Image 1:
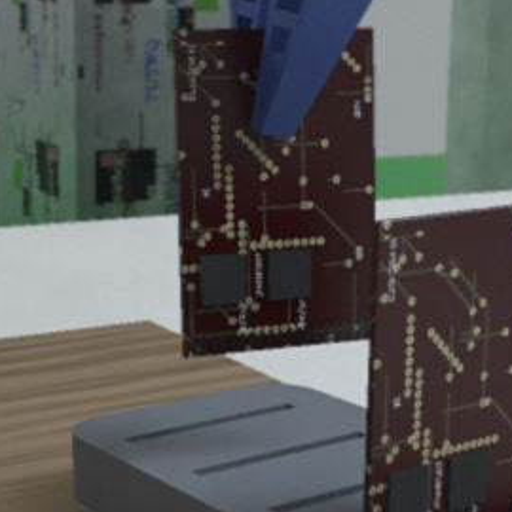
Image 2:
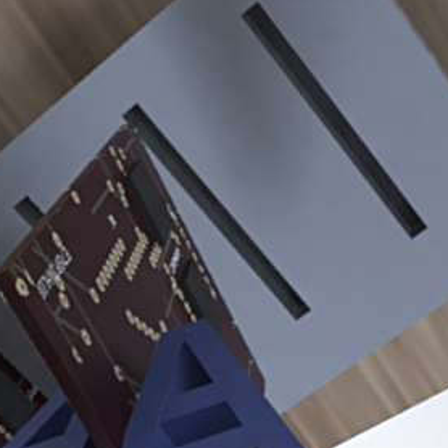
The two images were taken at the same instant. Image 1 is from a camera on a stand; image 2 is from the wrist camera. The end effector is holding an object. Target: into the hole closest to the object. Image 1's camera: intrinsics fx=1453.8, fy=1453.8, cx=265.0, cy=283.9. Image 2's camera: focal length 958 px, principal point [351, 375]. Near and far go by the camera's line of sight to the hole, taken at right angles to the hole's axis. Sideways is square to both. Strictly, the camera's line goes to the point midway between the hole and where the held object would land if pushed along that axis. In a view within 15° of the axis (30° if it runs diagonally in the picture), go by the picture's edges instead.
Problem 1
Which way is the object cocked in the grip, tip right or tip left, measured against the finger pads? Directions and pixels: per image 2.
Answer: Left
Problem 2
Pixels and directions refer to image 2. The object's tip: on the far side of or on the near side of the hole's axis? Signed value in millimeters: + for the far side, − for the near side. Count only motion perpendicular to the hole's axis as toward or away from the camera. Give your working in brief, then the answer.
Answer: Image 2: tip at [197, 260], hole at [220, 217]
Image 1: tip at [282, 347], hole at [283, 452]
Let g be the gap along the axis, d the offset away from image 2's camera, and s the offset to the right in image 2
s ≈ -0.5 mm
In image 2 it looks 6.8 mm out along the axis: 0.33 g + 0.94 d = 6.8
In image 1 it looks 20.5 mm out along the axis: 0.95 g - 0.14 d + 0.29 s = 20.5
Solving: g = 21.7 mm, d = -0.4 mm
Answer: -0.4
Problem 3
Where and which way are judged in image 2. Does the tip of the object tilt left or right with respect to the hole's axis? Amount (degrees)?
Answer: Left, 3°
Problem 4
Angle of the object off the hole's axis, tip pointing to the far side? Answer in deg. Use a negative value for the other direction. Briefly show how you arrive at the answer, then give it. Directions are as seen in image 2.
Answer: If it were straight, the object would be seen about 22° from end-on
It's seen about 19° from end-on
Its tail end leans 22 - 19 = 3° to the near side, so its tip points to the far side
Answer: 3
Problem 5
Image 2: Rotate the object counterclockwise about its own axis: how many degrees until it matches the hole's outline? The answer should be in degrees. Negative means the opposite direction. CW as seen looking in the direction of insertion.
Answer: 14
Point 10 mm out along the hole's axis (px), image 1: [284, 404]
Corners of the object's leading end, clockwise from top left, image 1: [183, 356], [372, 338], [376, 339], [185, 358]
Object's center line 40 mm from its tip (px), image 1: [277, 144]
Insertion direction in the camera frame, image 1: [-0.02, 0.98, 0.21]
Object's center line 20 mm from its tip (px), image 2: [184, 310]
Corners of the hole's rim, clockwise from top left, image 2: [121, 115], [136, 102], [311, 310], [296, 321]
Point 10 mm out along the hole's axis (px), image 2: [211, 237]
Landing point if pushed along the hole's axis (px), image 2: [218, 213]
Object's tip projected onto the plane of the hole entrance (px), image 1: [279, 453]
